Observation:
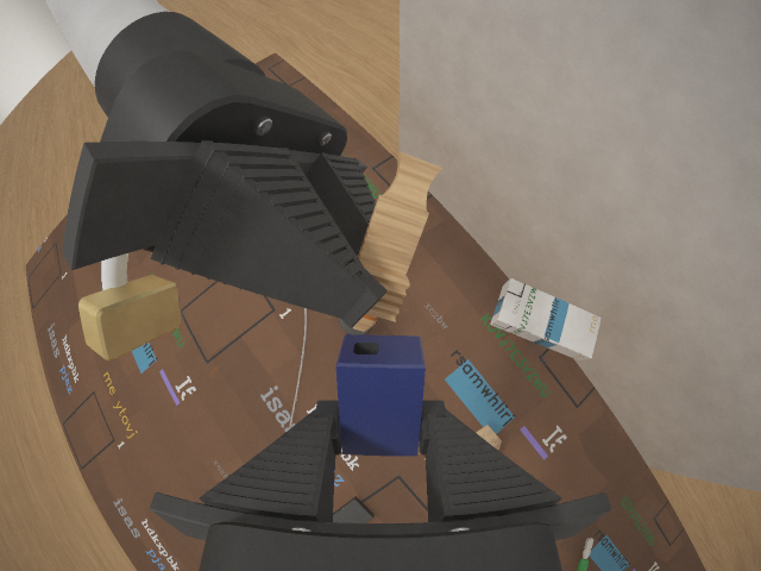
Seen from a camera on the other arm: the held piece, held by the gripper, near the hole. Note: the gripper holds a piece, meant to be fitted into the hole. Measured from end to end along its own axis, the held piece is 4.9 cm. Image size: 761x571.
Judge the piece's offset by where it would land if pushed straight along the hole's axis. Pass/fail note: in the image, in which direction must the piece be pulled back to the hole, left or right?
Right
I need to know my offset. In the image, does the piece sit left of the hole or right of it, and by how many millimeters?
Left of it, 2.0 mm
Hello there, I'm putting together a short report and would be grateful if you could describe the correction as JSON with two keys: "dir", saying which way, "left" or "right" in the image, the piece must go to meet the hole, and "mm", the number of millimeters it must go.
{"dir": "right", "mm": 2.0}
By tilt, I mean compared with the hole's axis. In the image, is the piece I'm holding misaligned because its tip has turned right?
No
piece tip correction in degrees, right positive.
19.0
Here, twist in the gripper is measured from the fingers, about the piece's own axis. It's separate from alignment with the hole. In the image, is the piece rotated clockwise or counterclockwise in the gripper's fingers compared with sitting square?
counterclockwise
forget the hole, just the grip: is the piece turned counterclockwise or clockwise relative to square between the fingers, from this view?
counterclockwise
